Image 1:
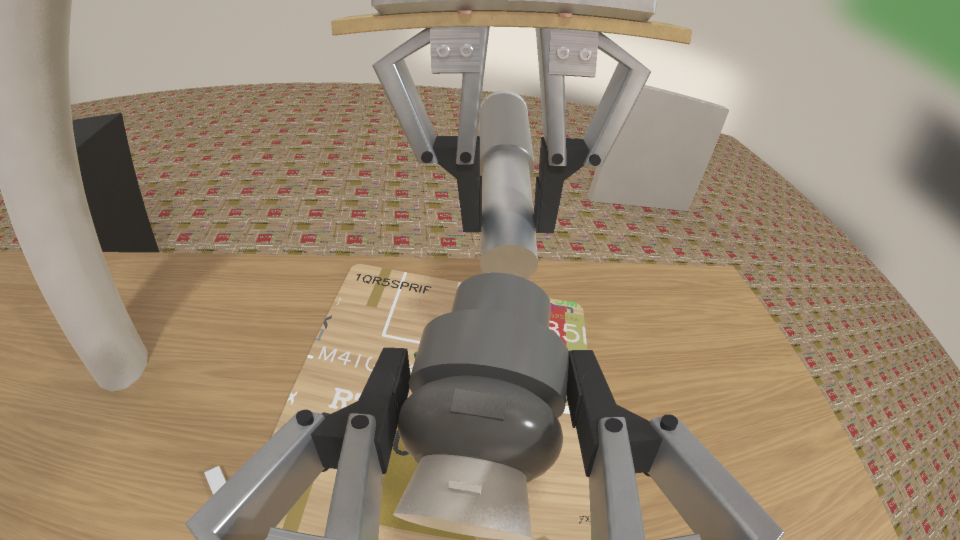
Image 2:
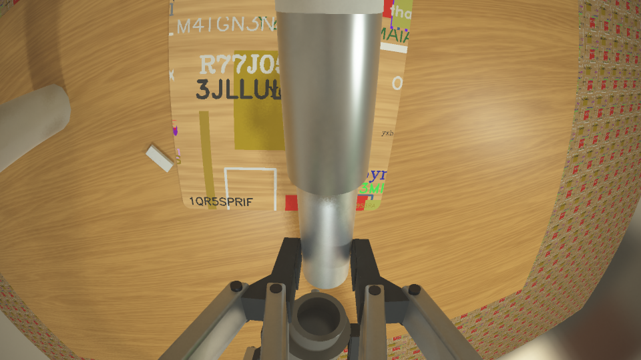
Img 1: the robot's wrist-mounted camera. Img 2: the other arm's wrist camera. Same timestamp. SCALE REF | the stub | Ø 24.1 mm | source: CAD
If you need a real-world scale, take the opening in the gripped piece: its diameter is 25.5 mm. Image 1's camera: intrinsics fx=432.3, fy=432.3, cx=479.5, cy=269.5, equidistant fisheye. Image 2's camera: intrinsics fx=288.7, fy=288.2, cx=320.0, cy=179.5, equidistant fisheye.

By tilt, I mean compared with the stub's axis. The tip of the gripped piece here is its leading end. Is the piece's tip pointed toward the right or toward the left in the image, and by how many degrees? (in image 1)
Toward the right, 8.4°

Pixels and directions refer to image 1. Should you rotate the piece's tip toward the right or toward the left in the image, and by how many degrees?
Toward the left, 8.4°

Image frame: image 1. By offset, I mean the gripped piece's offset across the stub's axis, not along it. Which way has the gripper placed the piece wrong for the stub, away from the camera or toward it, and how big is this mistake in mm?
Toward the camera, 14.2 mm.

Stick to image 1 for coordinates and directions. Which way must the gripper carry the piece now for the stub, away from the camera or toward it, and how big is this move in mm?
Away from the camera, 14.2 mm.

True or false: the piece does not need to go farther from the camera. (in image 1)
False

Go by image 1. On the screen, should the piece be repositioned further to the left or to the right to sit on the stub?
It should be repositioned further to the right.

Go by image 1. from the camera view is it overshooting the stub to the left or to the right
to the left
